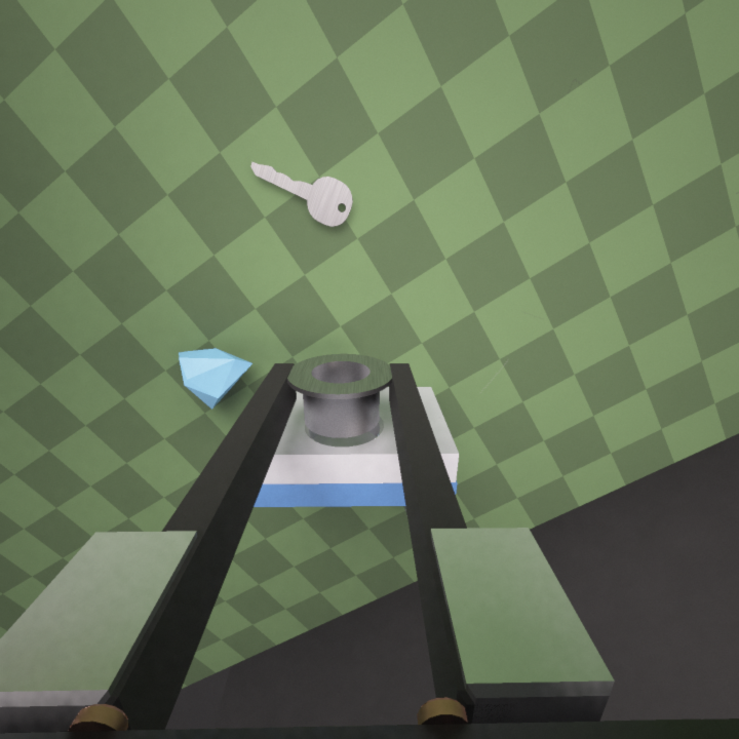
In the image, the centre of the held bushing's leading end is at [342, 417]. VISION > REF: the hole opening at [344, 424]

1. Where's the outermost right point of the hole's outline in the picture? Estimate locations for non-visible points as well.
[379, 423]
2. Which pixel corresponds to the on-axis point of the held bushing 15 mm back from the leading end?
[341, 386]
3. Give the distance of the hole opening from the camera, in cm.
17.3 cm
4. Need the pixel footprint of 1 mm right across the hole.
2.1
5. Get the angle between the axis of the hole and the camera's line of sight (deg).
59
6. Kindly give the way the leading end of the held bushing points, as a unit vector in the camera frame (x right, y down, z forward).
[0.00, 0.93, 0.37]
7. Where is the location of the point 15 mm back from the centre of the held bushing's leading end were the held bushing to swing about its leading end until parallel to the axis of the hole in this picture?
[341, 386]
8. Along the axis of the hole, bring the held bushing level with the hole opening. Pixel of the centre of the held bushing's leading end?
[342, 435]
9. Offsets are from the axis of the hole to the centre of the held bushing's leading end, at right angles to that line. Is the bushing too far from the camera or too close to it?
Too close to the camera, by 9.7 mm.
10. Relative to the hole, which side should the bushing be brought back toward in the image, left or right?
Right
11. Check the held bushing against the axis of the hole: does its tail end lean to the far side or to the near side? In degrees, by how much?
0°
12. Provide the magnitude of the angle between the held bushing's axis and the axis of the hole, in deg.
0
